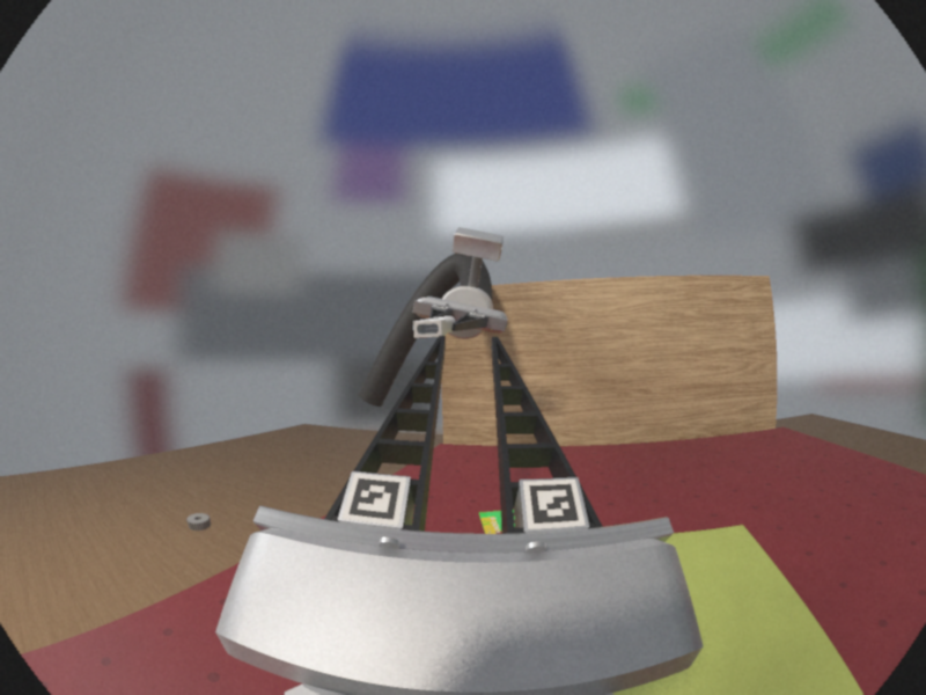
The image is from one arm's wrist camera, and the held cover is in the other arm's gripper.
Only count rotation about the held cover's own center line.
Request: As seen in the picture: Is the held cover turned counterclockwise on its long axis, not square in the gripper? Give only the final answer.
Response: yes

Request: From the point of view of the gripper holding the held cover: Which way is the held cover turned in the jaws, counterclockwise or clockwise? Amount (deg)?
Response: clockwise, 15 deg

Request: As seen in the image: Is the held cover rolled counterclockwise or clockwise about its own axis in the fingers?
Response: counterclockwise
